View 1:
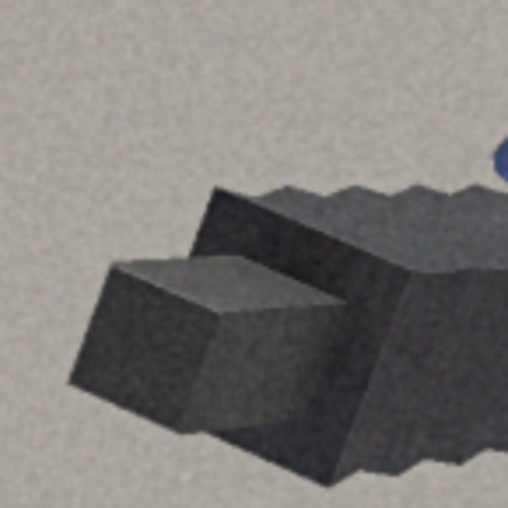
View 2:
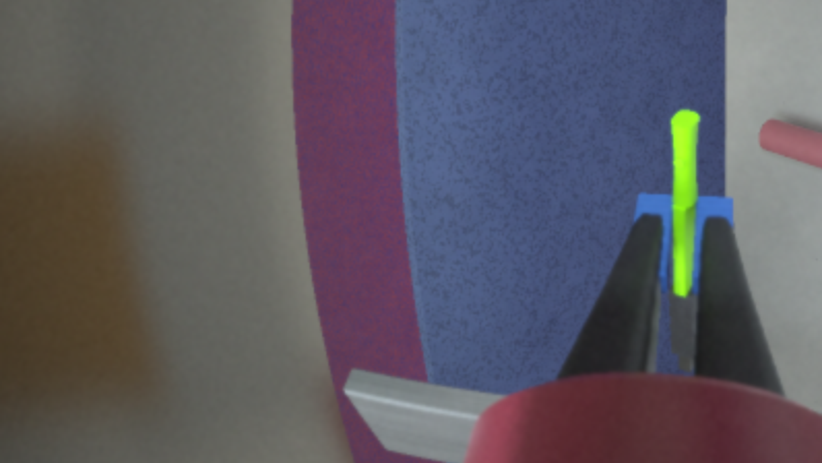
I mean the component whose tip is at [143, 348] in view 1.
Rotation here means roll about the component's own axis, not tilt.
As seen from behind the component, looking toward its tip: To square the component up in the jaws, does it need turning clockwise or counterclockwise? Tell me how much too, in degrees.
19.9 deg counterclockwise
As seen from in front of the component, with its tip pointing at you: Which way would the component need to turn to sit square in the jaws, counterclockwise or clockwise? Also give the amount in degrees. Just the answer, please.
19.9 deg clockwise
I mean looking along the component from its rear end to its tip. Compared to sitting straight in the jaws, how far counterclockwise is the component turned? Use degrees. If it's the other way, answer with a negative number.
-19.9
